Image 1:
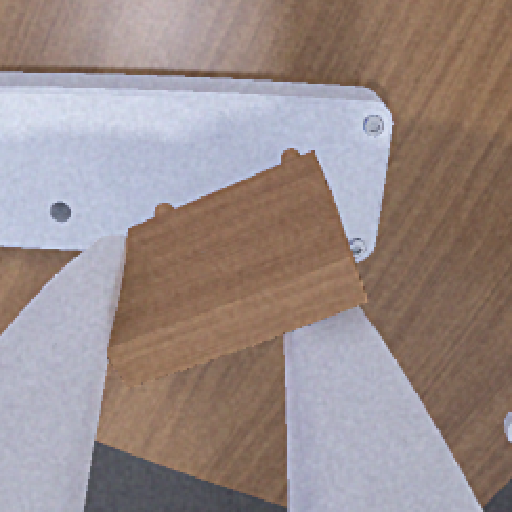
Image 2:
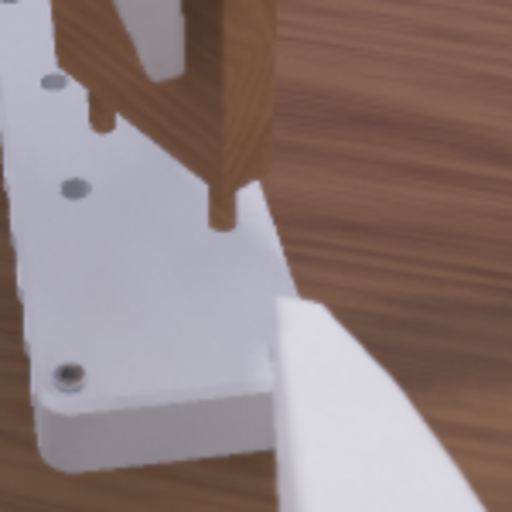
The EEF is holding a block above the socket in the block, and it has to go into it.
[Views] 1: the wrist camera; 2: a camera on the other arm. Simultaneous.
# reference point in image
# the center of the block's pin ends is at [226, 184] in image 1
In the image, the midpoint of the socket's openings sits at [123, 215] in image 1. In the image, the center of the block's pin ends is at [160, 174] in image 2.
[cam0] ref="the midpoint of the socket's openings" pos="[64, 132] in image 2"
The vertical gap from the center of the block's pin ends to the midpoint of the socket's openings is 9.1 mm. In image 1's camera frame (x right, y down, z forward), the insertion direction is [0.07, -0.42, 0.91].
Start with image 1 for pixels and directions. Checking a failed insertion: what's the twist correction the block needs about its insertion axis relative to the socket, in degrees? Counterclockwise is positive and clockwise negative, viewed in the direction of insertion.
-28°
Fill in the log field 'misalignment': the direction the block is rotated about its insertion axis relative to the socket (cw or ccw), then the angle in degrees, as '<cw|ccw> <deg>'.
ccw 28
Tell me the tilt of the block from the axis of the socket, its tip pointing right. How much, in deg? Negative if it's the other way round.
0
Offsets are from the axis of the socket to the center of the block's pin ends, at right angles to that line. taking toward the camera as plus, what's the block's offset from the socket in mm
+16 mm
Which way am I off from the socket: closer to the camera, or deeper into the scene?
Closer to the camera.
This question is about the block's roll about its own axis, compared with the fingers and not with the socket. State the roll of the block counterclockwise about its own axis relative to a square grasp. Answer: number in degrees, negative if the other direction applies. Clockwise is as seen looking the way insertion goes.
28
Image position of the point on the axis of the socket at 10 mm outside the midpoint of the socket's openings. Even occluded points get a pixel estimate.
[118, 232]
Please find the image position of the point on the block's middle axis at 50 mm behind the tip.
[232, 304]
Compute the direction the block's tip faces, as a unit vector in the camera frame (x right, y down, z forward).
[0.07, -0.45, 0.89]
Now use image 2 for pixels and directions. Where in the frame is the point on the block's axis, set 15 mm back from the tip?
[157, 102]
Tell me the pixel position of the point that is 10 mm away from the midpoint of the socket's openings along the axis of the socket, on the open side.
[62, 89]
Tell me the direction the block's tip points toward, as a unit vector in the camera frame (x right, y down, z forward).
[0.10, 0.73, 0.67]
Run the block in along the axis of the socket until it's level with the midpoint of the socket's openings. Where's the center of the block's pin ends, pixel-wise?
[159, 214]
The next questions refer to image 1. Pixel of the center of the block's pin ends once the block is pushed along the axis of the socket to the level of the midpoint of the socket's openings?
[226, 170]
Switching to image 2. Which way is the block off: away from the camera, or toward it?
toward
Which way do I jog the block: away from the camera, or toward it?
away
